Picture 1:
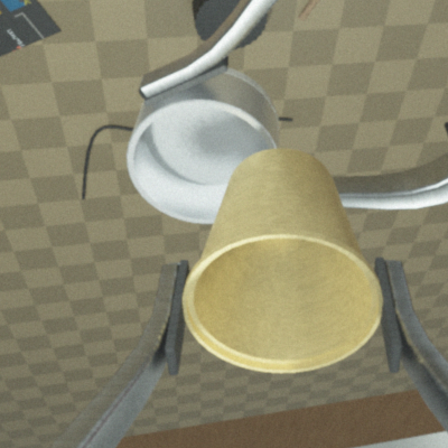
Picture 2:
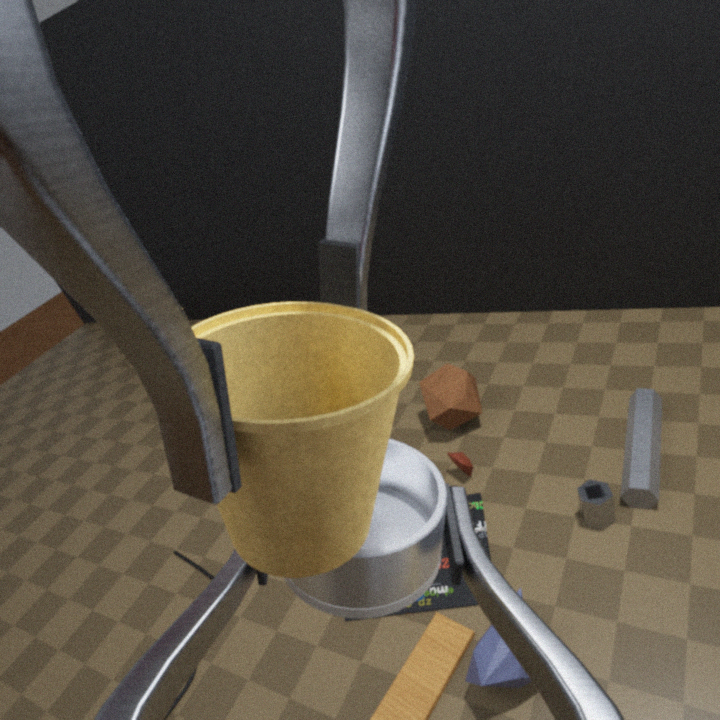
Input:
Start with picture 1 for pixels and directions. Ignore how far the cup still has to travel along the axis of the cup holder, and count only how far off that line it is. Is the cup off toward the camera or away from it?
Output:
away
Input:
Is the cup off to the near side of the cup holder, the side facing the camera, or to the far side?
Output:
far
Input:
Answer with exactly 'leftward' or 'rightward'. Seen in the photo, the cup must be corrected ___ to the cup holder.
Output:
leftward
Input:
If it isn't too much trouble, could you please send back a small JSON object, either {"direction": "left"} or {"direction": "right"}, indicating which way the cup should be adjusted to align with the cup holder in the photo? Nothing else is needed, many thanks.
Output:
{"direction": "left"}
